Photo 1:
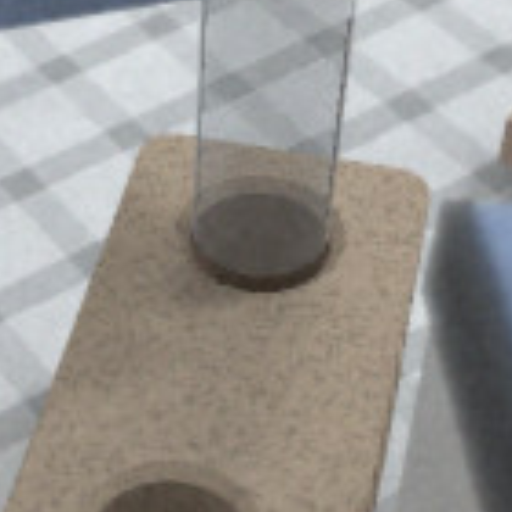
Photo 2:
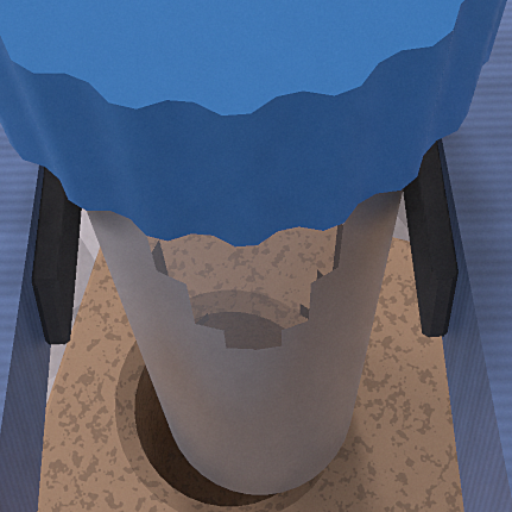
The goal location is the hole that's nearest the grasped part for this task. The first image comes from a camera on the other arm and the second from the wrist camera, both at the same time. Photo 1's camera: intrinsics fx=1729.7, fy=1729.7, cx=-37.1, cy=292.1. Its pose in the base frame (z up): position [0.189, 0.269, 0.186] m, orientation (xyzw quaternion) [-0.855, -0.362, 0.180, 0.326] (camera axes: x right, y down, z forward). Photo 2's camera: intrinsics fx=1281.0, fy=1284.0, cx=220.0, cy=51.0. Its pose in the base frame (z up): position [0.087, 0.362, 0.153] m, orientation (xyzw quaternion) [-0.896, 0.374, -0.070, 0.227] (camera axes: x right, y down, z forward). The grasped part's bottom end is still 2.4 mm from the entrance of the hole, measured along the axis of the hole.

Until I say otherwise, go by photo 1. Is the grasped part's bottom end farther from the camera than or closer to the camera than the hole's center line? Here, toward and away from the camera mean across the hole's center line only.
closer
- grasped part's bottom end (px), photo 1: (259, 233)
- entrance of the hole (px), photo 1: (260, 232)
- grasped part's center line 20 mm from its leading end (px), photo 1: (270, 96)
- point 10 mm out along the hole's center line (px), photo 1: (264, 167)
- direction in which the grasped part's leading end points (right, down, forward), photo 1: [0.07, 0.69, 0.72]
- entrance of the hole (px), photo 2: (229, 401)
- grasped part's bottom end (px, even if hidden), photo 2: (259, 399)
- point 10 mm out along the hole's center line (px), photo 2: (224, 373)
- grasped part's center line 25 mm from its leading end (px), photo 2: (253, 313)
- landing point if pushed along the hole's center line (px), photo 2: (259, 405)
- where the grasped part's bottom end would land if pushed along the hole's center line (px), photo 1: (258, 248)
